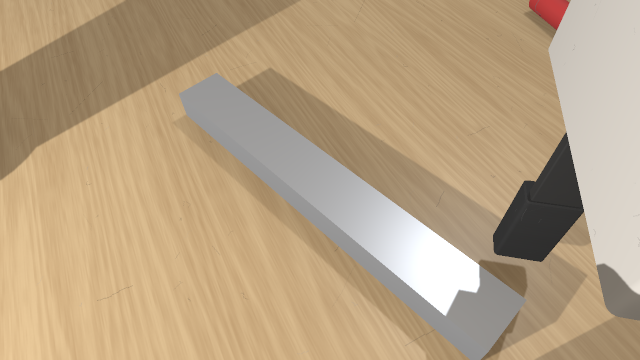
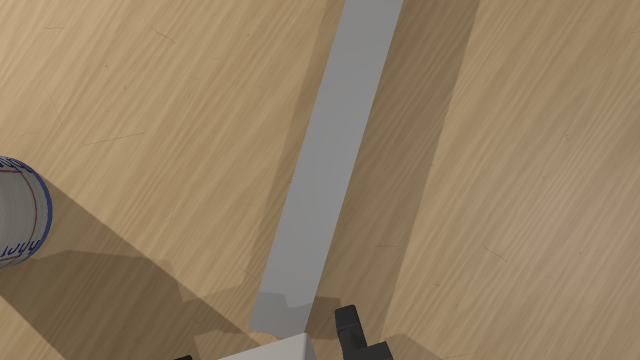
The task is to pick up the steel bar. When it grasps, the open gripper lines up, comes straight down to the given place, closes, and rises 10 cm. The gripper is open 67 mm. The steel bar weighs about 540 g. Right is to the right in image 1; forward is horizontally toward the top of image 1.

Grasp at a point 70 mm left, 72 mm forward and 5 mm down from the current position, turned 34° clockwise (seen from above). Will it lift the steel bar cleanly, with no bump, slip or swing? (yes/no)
yes
